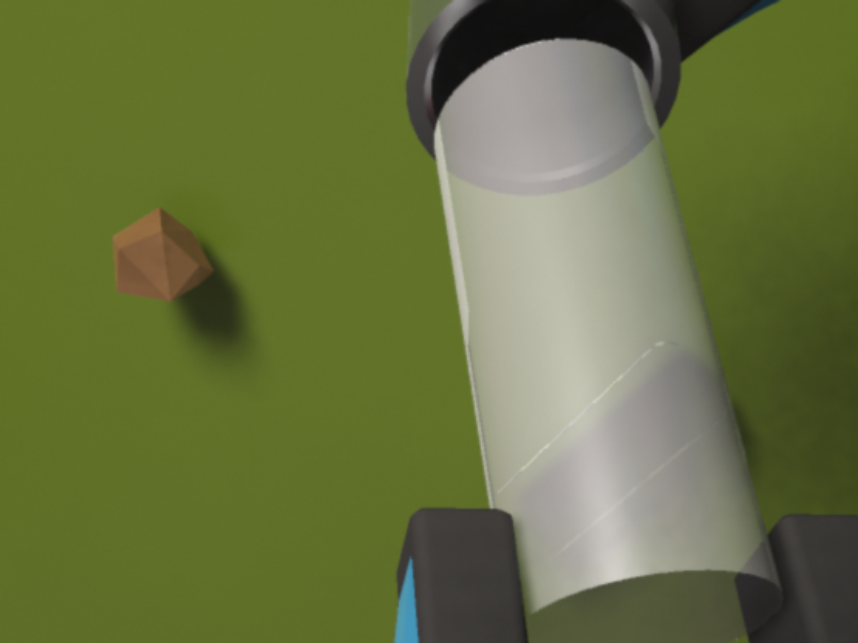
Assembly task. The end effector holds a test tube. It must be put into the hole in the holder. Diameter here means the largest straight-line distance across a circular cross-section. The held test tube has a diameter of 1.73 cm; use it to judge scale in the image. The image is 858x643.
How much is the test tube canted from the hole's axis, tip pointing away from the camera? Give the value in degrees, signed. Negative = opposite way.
-7

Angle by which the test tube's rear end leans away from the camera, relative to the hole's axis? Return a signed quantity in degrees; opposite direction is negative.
7

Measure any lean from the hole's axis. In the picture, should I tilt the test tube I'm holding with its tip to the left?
No

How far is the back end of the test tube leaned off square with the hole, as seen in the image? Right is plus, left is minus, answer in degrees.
7°
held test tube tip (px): x=539, y=119
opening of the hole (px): x=540, y=91
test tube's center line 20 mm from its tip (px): x=581, y=322
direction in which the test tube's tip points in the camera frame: [-0.08, -0.91, 0.42]
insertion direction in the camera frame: [0.07, -0.86, 0.50]
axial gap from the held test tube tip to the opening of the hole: 3.3 mm
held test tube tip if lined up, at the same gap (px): x=542, y=118
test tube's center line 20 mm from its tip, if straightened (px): x=546, y=305
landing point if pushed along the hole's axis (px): x=538, y=91
